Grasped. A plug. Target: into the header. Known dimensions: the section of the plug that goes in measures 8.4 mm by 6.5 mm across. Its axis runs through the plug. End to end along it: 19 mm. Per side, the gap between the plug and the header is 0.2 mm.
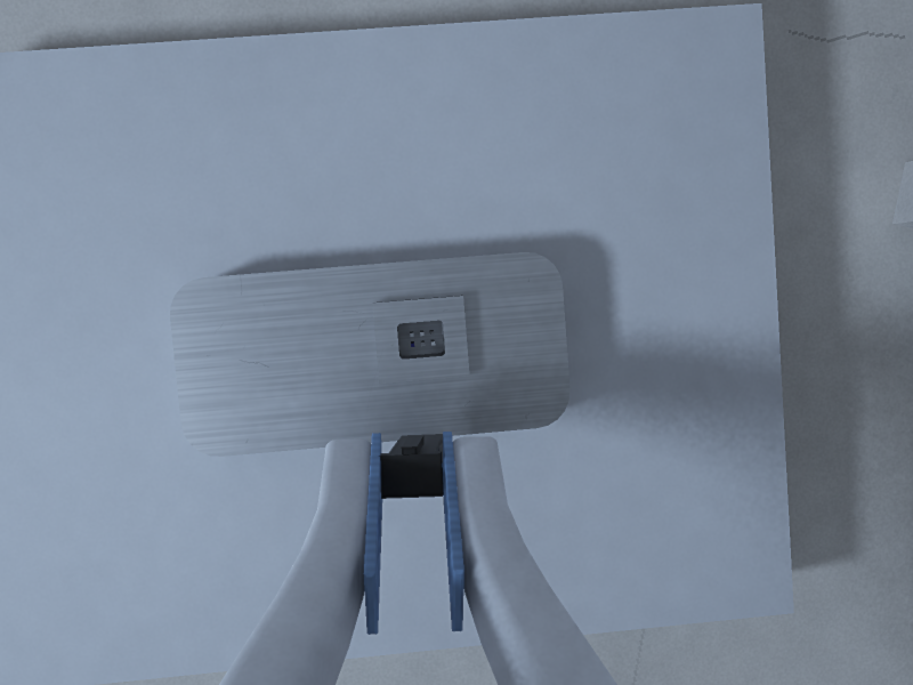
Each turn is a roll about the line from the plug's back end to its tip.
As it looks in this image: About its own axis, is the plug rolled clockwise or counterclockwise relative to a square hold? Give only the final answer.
counterclockwise
